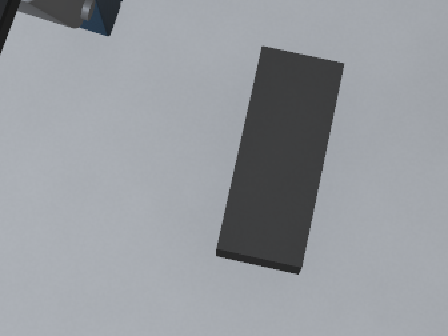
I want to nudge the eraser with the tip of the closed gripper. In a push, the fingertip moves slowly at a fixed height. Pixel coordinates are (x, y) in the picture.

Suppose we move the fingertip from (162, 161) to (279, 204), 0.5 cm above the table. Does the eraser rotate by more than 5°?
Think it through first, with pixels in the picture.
In the picture, it goes mostly right.
The center of mass is at (280, 159).
The push's line passes below the center of mass.
Pushing right, below the center of mass, turns it counterclockwise.
Answer: Yes.
